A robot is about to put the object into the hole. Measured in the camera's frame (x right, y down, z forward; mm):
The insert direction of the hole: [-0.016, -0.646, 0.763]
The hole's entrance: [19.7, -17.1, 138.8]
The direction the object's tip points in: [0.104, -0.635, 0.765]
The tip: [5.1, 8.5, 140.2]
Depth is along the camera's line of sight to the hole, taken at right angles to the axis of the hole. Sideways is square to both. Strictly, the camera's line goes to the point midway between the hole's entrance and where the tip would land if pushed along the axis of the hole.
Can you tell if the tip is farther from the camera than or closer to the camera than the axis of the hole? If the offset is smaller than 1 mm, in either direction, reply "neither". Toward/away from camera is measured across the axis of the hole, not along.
farther
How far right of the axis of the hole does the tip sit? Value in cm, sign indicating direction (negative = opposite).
-1.80
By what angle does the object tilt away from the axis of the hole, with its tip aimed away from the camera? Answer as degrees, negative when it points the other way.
1.7
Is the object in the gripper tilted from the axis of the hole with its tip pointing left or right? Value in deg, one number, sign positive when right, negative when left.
6.7
